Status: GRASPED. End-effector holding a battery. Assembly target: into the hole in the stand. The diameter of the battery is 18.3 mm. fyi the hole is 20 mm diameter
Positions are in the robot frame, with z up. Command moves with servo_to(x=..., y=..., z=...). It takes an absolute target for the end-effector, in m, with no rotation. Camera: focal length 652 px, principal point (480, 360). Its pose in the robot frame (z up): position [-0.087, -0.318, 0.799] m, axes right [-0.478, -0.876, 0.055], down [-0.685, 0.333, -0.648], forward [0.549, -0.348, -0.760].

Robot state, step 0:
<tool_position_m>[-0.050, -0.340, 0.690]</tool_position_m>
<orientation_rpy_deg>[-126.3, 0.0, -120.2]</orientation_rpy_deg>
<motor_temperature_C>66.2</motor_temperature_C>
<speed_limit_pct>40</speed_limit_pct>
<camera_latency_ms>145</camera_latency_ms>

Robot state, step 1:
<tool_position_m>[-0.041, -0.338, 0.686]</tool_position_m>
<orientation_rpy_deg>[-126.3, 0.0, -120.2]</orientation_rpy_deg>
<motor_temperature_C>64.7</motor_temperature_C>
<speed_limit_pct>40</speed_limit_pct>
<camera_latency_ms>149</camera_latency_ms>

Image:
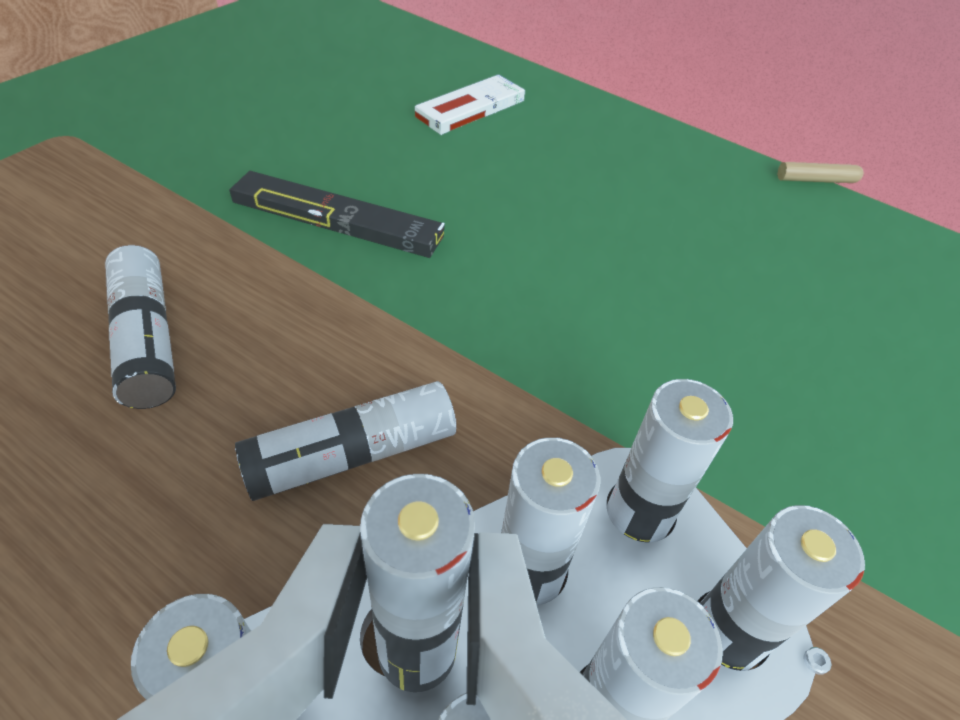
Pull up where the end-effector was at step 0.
[-0.050, -0.340, 0.690]
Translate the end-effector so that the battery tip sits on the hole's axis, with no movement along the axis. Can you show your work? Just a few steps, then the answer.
Now at [-0.041, -0.338, 0.686]
Move by [0.006, 0.002, 0.000]
x: -0.041 + 0.006 = -0.035
y: -0.338 + 0.002 = -0.336
z: 0.686 + 0.000 = 0.686
Answer: servo_to(x=-0.035, y=-0.336, z=0.686)
